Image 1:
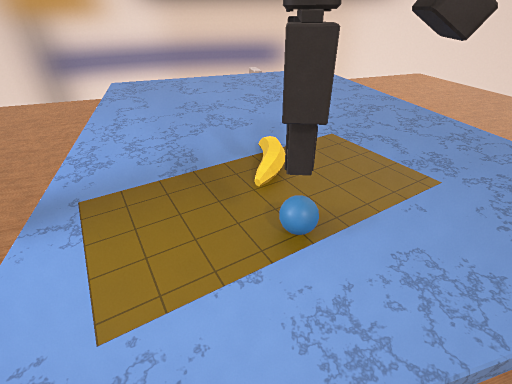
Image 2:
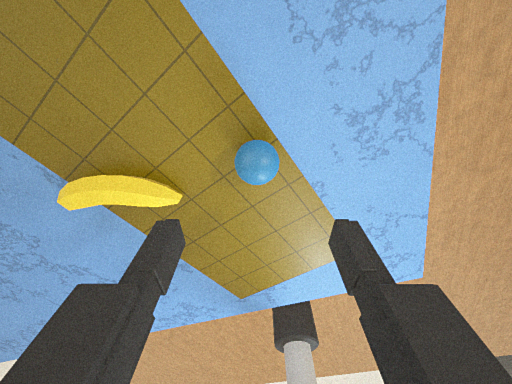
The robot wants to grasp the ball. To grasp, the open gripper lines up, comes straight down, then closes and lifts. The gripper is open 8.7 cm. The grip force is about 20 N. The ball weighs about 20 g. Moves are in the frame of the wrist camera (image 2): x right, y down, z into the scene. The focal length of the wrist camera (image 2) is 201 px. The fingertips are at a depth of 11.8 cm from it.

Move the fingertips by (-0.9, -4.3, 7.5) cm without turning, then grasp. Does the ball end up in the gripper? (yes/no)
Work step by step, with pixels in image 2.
Open fingertips: (201, 171) and (292, 171)
Their height above the table: 1.3 cm
Way in: clear.
The fingers overlap it by 2.7 cm from their tips.
Width at the pads: 3.8 cm
Once gripped, the pads press on it about 10° from head-on.
Weight: about 20 g
Center of mass: (256, 162), 1.2 cm horizontally from the middle of where it's gripped
The pads can hold that.
Answer: yes
